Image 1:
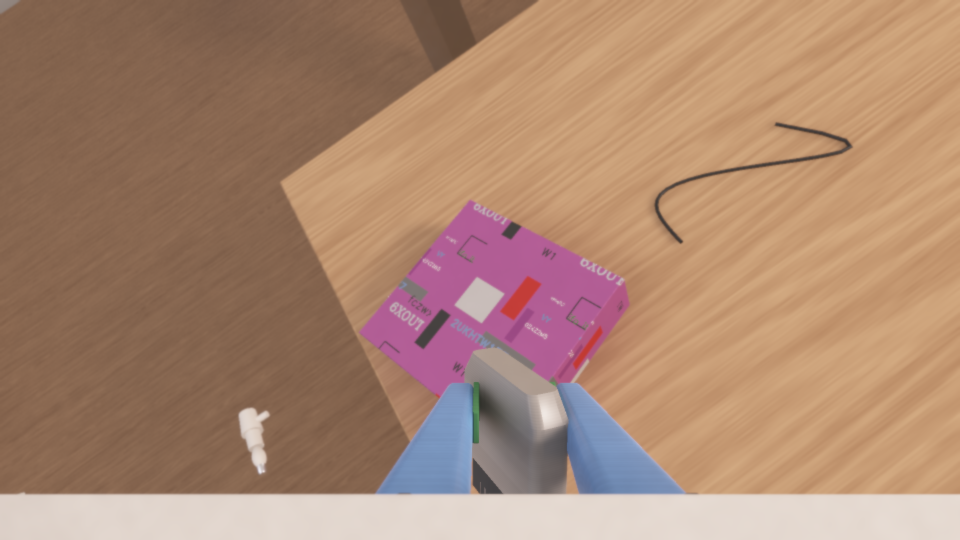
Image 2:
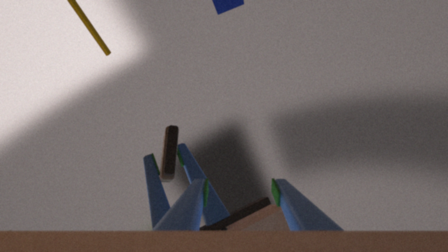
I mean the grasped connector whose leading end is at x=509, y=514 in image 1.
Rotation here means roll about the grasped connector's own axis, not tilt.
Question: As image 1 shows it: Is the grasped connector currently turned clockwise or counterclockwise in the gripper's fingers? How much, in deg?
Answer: Counterclockwise, 25°
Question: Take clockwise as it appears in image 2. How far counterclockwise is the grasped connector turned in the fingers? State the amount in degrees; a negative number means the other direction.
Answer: -25
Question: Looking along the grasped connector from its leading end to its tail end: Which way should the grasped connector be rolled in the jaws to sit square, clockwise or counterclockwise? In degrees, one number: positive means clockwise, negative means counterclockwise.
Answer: -25
